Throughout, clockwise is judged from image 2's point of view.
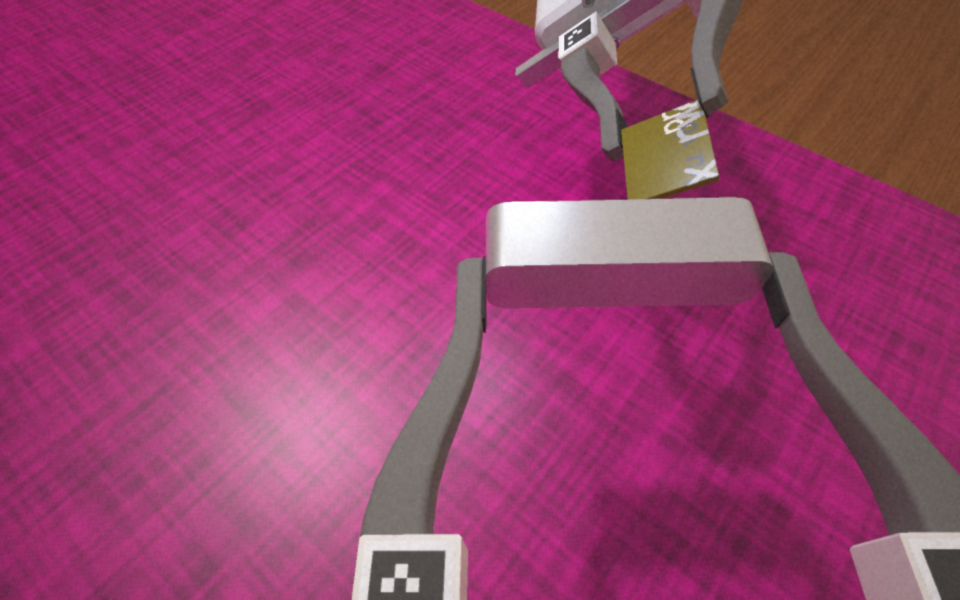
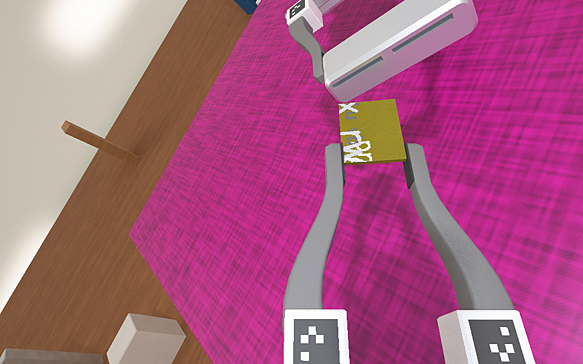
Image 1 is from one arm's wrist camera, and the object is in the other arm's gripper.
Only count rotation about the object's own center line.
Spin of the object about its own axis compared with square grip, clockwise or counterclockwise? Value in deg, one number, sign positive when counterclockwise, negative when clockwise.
8
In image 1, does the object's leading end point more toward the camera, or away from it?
toward
